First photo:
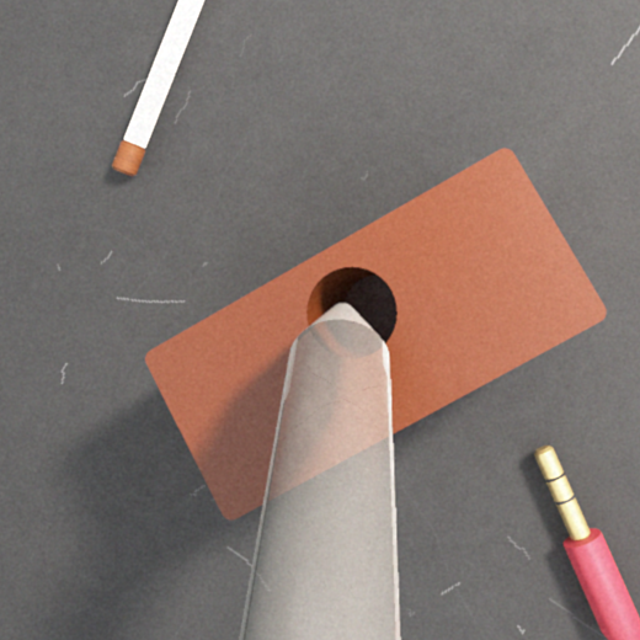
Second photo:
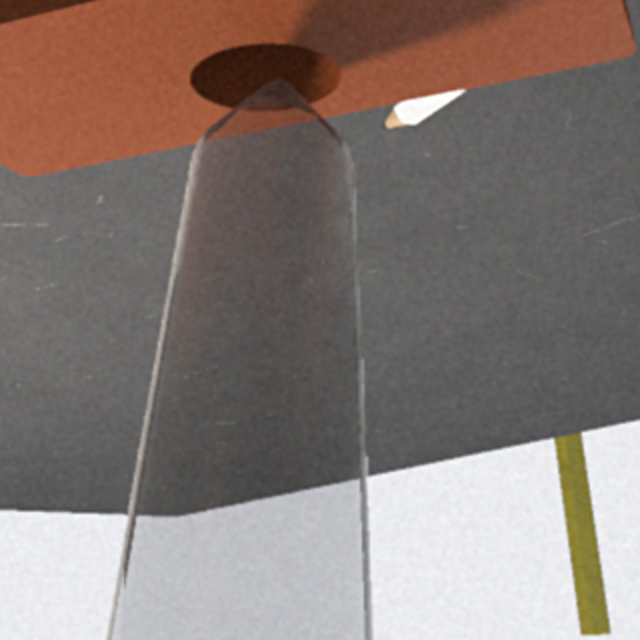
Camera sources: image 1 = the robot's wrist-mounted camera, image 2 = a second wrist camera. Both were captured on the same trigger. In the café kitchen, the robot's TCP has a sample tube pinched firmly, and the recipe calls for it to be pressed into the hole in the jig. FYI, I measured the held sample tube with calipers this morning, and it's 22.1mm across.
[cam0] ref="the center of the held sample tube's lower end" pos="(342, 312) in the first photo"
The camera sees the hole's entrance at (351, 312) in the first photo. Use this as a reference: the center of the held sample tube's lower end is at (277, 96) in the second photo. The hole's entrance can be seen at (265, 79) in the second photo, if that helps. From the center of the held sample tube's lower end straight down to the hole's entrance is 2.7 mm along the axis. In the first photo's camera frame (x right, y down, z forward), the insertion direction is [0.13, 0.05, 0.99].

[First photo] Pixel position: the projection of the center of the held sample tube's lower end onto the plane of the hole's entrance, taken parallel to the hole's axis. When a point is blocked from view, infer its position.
(344, 312)
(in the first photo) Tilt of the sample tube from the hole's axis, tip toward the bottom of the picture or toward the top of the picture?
Up
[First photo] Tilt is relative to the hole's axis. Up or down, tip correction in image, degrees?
Down 32°
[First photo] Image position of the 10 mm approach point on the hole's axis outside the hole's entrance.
(344, 313)
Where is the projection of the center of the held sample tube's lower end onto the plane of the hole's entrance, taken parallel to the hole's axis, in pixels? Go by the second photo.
(277, 79)
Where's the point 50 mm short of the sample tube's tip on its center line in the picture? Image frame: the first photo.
(332, 461)
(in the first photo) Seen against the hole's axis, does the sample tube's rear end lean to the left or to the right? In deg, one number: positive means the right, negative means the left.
6
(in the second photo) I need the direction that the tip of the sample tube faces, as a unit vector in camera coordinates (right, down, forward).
[0.00, -0.48, 0.88]
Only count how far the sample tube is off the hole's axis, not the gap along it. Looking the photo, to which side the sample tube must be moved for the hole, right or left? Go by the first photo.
Right
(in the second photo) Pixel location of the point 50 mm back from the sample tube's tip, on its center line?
(261, 336)
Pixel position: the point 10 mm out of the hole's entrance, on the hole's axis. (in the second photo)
(267, 140)
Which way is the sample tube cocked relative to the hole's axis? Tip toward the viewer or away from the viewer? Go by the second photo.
Away
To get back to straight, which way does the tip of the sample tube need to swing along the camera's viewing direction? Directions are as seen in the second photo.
Toward the camera
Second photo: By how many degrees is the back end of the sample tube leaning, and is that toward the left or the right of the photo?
3°, toward the left.
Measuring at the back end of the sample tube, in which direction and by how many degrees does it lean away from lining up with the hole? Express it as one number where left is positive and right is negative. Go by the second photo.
+3°
